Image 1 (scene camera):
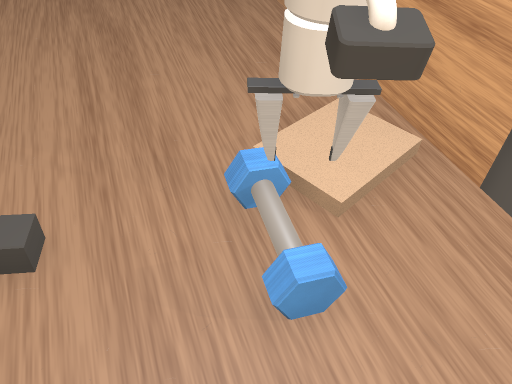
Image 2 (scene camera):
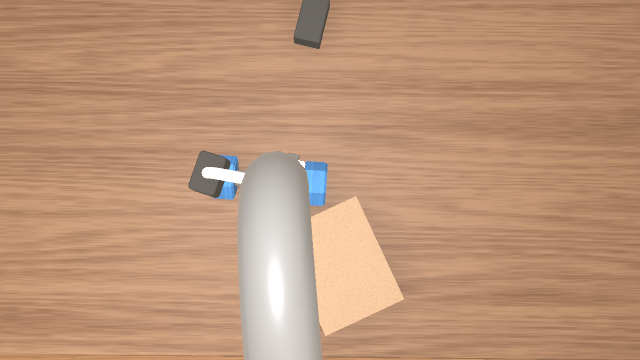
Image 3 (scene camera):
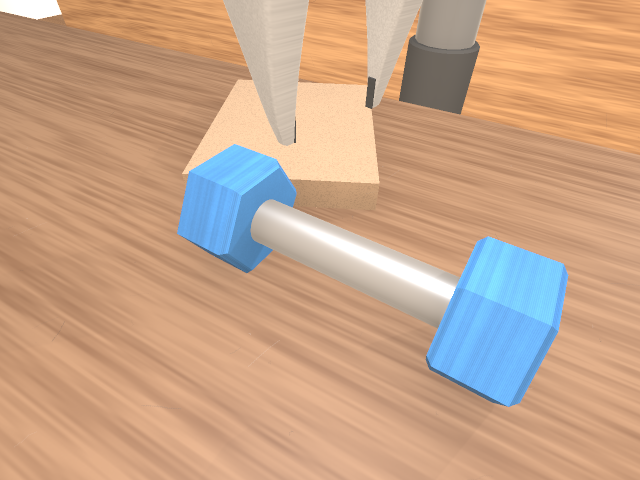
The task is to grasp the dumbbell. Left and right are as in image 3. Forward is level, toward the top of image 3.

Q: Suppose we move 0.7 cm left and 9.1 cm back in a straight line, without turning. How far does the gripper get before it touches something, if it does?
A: All the way
